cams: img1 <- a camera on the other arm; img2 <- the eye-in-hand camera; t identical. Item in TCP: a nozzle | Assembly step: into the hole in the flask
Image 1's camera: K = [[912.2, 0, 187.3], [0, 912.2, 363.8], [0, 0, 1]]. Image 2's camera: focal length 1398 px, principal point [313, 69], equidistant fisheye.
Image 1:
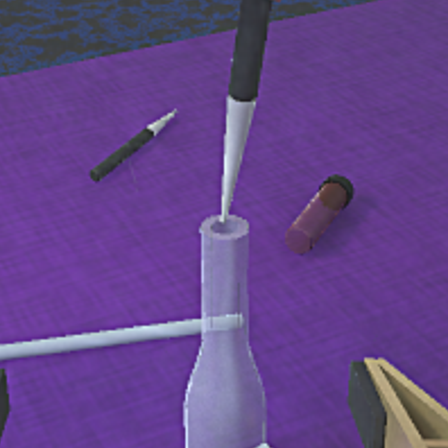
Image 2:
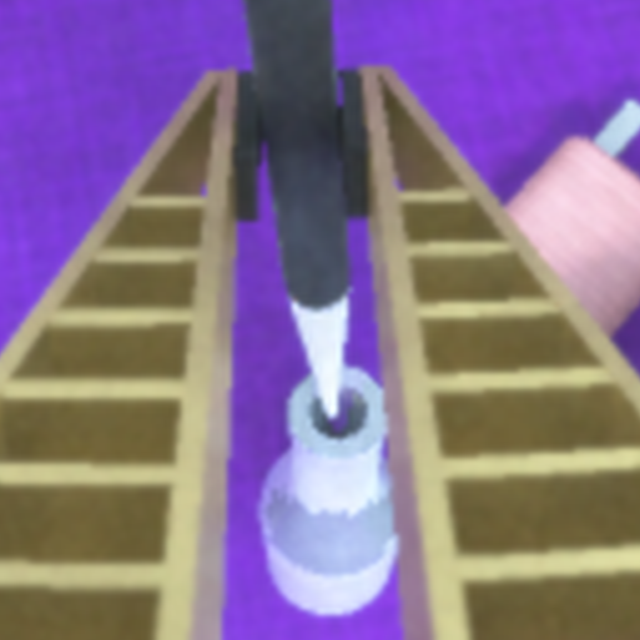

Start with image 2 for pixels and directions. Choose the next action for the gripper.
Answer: Tilt the nozzle's upper end 4° right and 9° to the near side, pivoting on its tip. Move the nozzle 1 mm right. Then push it straight in.
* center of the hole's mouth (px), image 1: [224, 226]
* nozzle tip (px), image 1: [223, 221]
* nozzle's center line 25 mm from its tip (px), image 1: [236, 137]
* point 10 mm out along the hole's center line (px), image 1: [224, 196]
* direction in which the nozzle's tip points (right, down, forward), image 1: [-0.11, 0.82, 0.56]
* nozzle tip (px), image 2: [331, 410]
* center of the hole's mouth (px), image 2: [338, 411]
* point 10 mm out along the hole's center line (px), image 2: [339, 392]
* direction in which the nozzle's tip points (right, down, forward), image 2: [0.06, 0.62, 0.78]
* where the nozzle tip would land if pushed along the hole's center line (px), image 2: [331, 412]
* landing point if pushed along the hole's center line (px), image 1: [223, 225]
